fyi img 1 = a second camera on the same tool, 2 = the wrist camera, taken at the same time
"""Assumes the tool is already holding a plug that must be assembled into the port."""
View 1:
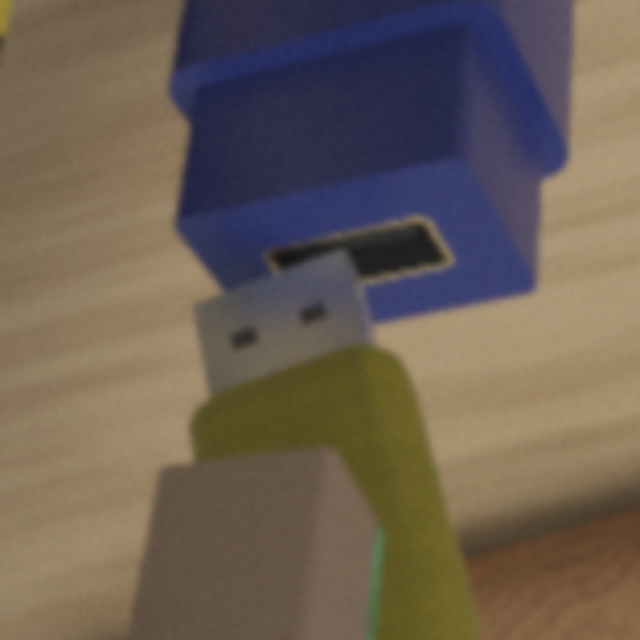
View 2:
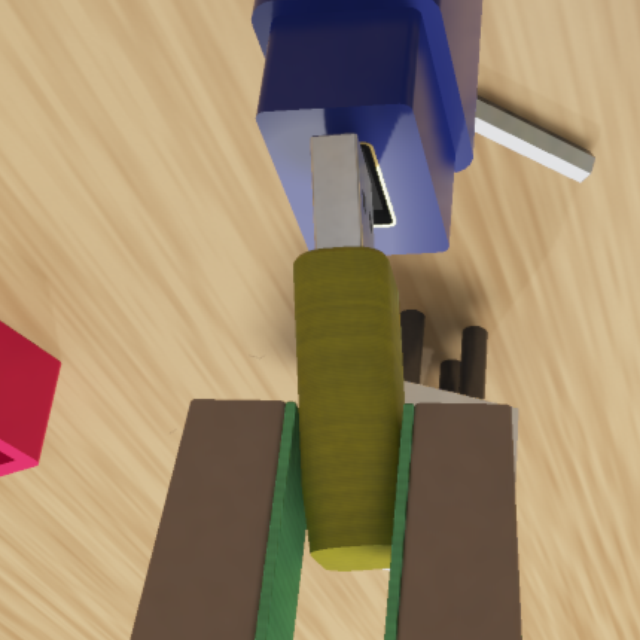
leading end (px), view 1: [278, 295]
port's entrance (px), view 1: [358, 257]
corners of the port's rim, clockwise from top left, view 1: [265, 252], [424, 218], [451, 262], [296, 294]
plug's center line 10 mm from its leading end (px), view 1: [298, 388]
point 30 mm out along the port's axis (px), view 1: [322, 612]
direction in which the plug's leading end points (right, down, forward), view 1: [-0.24, -0.75, 0.61]
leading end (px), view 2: [341, 160]
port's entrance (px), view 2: [357, 186]
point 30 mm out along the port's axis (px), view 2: [329, 437]
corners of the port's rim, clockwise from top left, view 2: [318, 146], [369, 143], [394, 224], [347, 226]
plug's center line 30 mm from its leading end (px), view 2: [356, 455]
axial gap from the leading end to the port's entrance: 2.0 mm
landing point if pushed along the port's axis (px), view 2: [343, 144]
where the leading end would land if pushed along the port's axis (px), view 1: [281, 274]
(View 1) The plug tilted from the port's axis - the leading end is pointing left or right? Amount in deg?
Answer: left, 13.1°
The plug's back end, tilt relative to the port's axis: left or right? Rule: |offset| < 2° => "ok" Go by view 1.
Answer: right
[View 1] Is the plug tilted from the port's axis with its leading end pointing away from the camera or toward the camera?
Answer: away
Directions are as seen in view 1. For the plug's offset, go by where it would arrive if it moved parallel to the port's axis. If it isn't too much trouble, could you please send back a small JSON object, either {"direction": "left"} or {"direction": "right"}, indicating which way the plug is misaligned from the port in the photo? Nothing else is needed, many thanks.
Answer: {"direction": "left"}
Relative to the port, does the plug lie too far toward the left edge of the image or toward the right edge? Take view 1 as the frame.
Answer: It lies too far toward the left edge.
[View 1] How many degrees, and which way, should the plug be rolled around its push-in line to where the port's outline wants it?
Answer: 6.0° counterclockwise.
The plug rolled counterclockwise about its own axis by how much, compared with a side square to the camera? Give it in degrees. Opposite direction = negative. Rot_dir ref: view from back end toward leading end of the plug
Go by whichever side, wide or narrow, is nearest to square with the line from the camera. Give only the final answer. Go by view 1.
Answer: 11.5
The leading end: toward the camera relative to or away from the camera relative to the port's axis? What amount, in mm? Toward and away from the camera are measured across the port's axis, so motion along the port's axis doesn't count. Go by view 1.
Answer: away, 3.2 mm
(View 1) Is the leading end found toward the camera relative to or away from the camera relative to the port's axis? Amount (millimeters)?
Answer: away, 3.2 mm
